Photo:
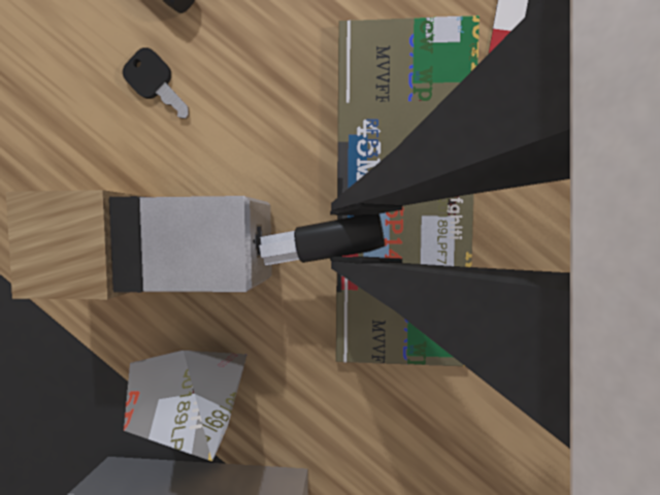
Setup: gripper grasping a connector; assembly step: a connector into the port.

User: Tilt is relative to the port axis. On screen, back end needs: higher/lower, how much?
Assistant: Lower, 9°

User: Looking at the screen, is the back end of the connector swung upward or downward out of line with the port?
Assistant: upward

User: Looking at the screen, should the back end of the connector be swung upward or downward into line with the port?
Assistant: downward

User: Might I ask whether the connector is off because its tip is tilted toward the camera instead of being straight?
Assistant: No

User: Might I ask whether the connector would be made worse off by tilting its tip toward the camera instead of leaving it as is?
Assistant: No

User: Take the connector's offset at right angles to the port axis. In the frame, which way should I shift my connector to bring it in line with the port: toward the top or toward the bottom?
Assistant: top
